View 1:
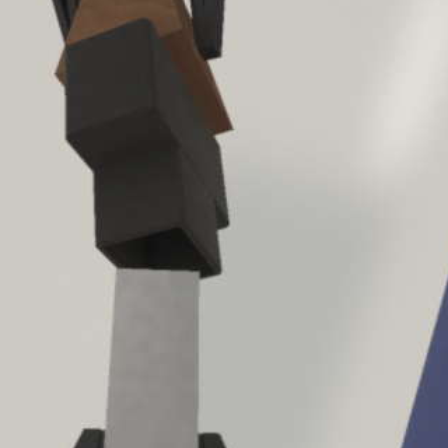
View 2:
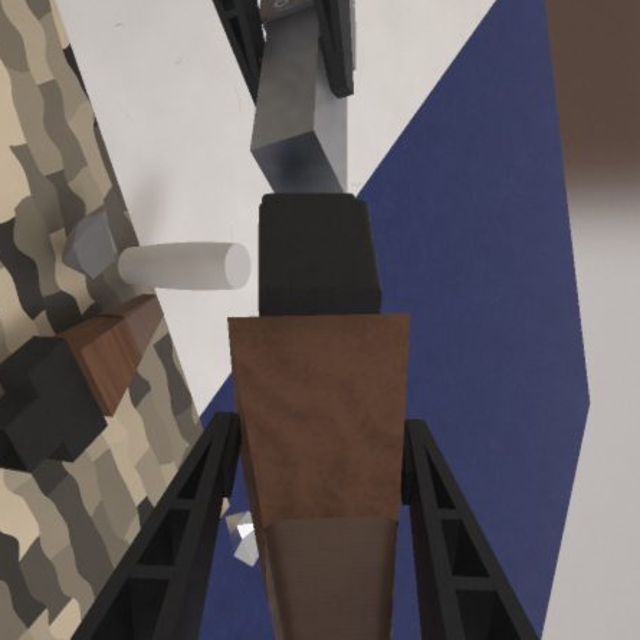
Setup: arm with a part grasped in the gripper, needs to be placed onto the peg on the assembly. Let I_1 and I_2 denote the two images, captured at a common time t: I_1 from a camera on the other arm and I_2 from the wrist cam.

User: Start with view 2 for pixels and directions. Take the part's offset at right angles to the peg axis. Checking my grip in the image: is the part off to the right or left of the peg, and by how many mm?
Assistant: Right, 3 mm

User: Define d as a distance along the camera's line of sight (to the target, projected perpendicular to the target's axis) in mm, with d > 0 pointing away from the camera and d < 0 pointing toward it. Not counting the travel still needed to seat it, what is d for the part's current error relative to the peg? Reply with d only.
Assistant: 7

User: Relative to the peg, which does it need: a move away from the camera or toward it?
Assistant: toward

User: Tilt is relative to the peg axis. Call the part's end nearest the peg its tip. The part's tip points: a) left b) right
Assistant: a

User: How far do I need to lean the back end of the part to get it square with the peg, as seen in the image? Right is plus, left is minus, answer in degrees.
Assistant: -4°

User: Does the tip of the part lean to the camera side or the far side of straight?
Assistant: It leans to the far side, by 4°.

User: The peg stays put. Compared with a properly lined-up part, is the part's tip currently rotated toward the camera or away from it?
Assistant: The tip is rotated 4° away from the camera.

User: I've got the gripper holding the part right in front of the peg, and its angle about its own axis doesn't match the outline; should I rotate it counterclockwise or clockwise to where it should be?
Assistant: Rotate it 23° counterclockwise.

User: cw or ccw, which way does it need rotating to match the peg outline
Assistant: ccw
